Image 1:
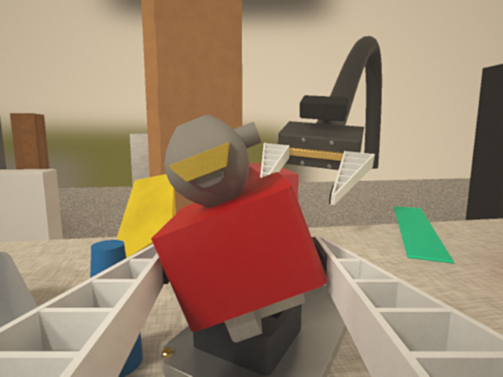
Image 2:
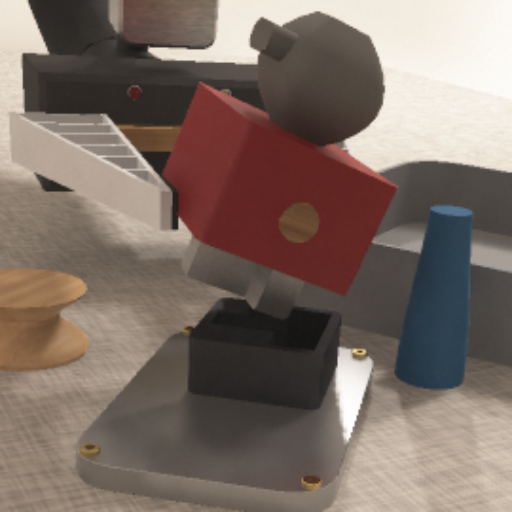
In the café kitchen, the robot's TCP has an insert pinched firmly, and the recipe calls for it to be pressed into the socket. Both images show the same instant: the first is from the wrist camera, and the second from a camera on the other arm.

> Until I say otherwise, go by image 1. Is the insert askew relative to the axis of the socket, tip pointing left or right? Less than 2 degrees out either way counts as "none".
Right

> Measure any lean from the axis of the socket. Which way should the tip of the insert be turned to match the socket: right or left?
Left

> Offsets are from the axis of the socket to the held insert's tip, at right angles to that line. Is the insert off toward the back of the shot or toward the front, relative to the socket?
Toward the front

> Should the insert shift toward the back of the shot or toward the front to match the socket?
Toward the back

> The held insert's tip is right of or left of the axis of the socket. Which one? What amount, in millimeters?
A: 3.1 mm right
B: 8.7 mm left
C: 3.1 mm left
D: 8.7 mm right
D

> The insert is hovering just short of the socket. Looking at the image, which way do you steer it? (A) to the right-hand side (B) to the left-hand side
B

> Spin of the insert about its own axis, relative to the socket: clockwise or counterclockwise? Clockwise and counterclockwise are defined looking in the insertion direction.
Counterclockwise

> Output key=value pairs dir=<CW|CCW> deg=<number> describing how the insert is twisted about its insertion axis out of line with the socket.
dir=CCW deg=30
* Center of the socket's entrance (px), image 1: (249, 302)
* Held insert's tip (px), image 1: (269, 309)
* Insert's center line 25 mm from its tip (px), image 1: (247, 254)
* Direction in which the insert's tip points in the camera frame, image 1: [0.36, 0.93, 0.11]
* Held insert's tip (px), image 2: (227, 287)
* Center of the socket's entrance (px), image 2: (268, 324)
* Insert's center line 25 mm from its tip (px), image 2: (262, 210)
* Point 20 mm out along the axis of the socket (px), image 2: (272, 256)
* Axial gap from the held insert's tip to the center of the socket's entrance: 6.0 mm
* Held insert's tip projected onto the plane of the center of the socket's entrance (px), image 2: (227, 307)
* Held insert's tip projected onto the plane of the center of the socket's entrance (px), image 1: (269, 323)

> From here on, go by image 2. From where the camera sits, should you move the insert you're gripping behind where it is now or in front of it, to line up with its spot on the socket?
In front

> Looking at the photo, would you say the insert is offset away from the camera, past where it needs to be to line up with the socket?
Yes
